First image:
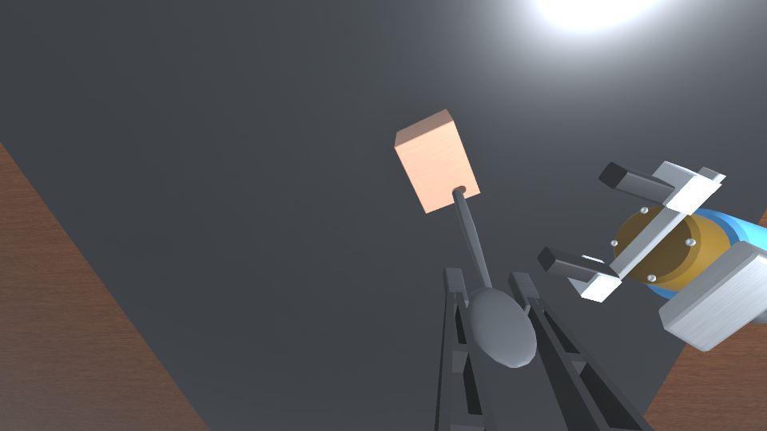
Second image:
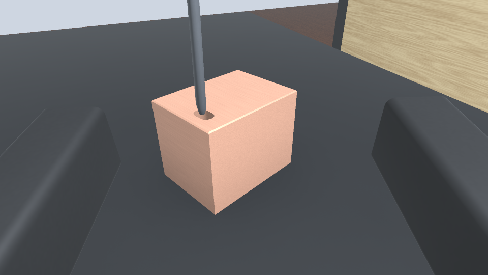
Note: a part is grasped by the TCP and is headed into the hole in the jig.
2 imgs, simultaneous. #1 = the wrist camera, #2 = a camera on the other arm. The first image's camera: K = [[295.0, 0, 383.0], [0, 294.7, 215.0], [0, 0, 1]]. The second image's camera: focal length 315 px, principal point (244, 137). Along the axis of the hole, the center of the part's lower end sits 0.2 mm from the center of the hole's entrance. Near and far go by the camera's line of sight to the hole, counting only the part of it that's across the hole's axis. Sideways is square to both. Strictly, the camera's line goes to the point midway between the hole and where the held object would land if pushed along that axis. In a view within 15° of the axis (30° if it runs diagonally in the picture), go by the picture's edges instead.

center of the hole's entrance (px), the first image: (459, 190)
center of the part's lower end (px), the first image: (456, 191)
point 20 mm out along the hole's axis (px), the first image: (462, 201)
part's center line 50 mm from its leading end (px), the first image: (466, 220)
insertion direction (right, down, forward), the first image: [0.08, -0.49, 0.87]
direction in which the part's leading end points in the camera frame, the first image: [0.09, -0.47, 0.88]
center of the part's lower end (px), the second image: (201, 112)
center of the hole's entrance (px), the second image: (203, 114)
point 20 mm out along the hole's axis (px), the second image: (200, 76)
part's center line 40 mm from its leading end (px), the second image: (195, 30)
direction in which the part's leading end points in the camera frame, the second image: [0.00, 0.85, 0.53]
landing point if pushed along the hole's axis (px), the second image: (201, 113)
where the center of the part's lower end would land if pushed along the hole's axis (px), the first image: (456, 191)

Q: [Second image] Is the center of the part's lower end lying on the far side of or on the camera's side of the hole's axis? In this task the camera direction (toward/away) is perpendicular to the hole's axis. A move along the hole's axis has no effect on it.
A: far side

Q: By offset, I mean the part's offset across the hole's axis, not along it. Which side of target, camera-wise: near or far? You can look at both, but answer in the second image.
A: Far.

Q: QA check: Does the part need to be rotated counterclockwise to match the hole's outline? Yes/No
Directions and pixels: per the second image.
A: Yes

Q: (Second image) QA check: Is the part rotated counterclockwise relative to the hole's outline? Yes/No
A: No

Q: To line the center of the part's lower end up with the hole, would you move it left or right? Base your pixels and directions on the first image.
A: right

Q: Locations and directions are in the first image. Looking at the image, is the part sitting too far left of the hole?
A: Yes
